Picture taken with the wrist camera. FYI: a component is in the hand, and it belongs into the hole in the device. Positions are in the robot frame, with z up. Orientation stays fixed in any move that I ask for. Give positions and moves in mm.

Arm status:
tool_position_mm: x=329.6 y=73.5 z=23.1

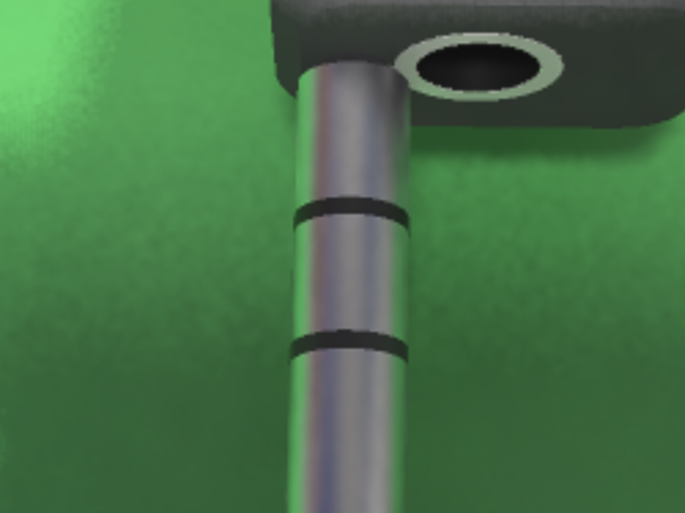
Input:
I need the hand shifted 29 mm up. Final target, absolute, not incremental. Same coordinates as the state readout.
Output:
x=329.6 y=73.5 z=52.1
